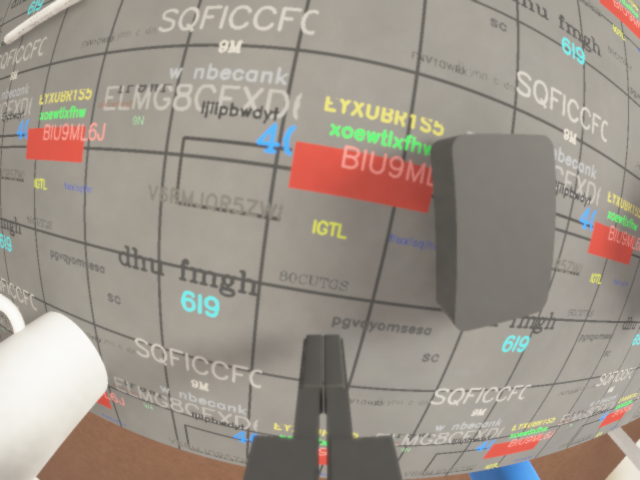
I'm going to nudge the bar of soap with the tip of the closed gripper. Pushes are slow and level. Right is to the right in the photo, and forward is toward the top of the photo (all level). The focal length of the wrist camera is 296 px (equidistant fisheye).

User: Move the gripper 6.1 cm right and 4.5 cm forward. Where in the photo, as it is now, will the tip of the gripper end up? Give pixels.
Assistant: (465, 251)

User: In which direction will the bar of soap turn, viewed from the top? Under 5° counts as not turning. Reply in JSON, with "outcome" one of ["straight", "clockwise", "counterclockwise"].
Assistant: {"outcome": "straight"}
